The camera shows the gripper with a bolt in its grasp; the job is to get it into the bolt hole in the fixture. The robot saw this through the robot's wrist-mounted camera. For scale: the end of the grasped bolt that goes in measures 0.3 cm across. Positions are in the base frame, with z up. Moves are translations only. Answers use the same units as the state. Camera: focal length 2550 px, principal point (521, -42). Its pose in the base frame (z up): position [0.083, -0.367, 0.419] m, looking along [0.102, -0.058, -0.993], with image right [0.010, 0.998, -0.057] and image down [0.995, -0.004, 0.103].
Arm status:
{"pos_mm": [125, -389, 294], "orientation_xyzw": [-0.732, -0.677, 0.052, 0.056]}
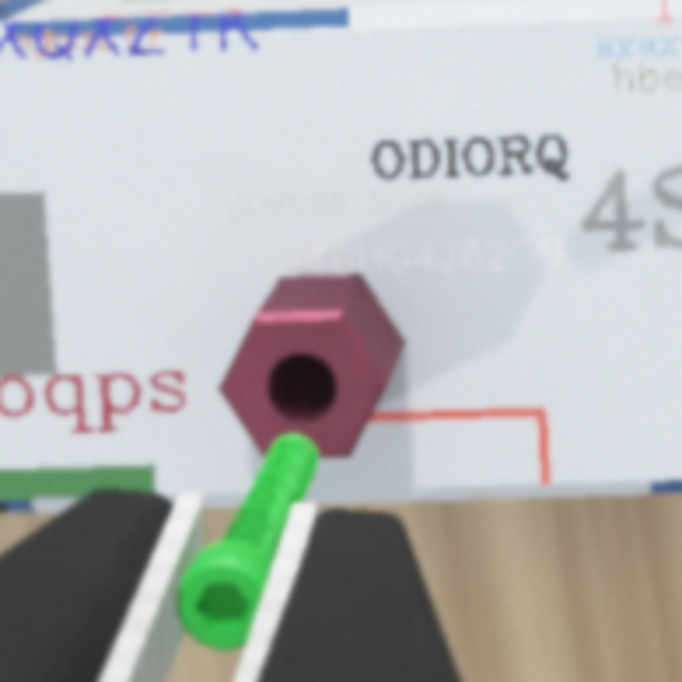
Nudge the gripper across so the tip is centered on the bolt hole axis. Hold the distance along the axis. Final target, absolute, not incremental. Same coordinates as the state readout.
[123, -389, 294]
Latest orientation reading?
[-0.732, -0.677, 0.052, 0.056]
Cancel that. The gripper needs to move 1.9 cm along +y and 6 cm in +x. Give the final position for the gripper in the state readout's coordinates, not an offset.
[185, -370, 294]
